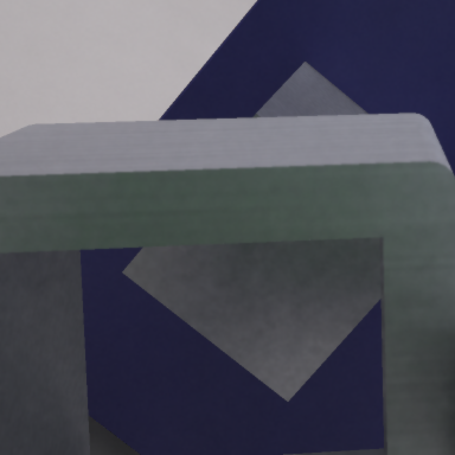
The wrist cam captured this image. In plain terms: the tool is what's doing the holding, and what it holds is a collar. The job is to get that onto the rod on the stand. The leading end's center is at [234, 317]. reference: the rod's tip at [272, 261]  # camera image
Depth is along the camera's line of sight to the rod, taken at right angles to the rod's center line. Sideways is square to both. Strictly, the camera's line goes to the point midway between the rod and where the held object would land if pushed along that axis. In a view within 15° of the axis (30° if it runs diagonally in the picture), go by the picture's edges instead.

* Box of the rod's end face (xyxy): [122, 113, 423, 401]
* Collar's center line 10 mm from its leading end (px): [212, 373]

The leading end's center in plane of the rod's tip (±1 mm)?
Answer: No
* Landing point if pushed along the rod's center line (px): [270, 245]

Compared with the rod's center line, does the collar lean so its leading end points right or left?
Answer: Left

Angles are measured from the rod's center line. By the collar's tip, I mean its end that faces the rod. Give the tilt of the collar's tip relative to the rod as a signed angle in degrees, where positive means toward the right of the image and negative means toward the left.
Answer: -3°

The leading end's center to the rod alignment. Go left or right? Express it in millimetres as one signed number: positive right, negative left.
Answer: 1

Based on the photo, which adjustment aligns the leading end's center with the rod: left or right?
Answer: Right

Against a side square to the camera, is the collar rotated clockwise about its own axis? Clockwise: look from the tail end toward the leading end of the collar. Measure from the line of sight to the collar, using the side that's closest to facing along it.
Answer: No

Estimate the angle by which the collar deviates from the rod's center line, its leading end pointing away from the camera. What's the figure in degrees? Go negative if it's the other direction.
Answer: 5

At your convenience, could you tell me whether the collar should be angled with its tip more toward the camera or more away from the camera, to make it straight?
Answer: Toward

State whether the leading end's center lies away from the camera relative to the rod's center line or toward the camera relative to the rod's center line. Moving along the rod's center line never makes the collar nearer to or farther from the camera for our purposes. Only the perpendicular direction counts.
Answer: Toward

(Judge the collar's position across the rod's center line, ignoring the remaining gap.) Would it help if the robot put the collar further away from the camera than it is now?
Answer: Yes
